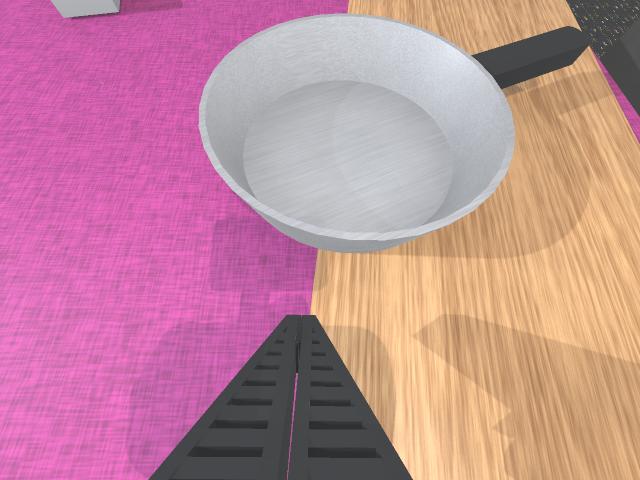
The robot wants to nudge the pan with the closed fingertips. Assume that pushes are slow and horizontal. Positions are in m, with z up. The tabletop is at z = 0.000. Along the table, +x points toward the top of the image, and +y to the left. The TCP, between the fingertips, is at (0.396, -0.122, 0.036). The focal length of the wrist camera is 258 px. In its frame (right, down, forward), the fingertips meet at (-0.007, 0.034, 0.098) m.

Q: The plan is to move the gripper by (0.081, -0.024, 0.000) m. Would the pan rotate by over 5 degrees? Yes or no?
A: No
